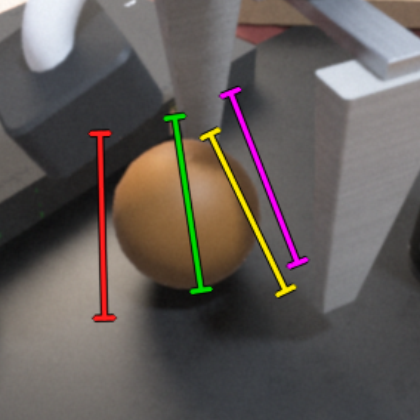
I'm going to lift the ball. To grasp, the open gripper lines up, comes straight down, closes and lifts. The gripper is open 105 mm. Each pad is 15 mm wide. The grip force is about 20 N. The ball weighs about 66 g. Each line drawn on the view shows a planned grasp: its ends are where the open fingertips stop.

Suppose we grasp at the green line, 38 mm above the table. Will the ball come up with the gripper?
Yes.
